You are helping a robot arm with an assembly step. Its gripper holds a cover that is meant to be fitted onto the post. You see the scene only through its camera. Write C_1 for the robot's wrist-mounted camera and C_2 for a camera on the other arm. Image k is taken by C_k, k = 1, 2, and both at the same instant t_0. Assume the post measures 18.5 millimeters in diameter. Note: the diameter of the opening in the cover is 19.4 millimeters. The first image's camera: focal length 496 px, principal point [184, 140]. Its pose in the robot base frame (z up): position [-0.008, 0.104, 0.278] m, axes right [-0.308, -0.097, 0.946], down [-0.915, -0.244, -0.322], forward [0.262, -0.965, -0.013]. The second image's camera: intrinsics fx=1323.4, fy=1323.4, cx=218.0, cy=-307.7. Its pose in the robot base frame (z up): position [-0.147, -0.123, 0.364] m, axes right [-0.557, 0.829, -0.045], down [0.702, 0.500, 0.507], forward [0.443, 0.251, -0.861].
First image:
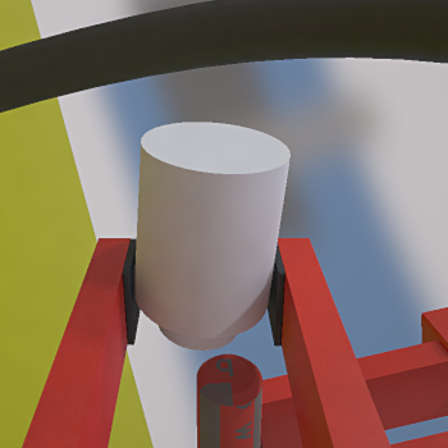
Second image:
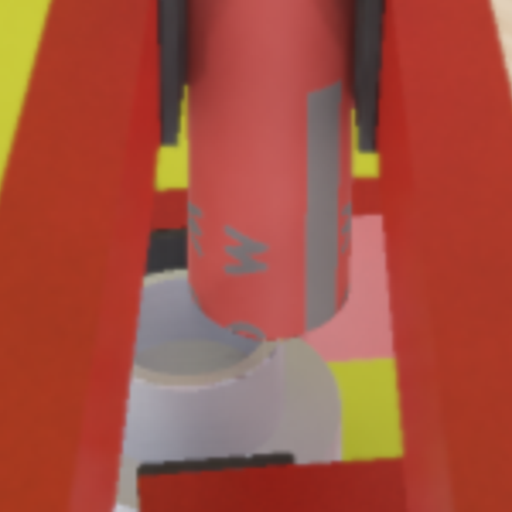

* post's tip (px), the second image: [268, 296]
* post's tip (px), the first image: [229, 372]
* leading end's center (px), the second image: [188, 323]
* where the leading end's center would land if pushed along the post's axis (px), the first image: [198, 349]
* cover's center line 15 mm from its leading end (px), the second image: [190, 434]
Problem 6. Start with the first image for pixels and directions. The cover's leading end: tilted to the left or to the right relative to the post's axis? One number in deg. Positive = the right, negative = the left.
-5
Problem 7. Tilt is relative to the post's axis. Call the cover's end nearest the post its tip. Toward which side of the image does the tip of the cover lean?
Left
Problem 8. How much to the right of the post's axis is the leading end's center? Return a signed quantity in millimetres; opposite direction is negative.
-8.9
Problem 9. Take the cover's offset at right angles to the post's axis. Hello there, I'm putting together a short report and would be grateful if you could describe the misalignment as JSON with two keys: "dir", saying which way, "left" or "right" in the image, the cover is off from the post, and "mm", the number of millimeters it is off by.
{"dir": "left", "mm": 8.9}
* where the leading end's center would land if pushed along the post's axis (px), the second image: [187, 251]
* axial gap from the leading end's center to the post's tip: 10.1 mm
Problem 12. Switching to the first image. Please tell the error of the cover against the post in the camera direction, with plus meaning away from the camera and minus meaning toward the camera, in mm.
+8.6 mm
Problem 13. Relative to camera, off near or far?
Far
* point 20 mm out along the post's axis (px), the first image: [230, 312]
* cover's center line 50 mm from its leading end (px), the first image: [213, 160]
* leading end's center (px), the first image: [198, 321]
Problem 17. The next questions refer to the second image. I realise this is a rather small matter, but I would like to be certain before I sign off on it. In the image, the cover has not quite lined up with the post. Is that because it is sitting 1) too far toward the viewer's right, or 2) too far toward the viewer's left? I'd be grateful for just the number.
2
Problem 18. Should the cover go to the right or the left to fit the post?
It should go to the right.
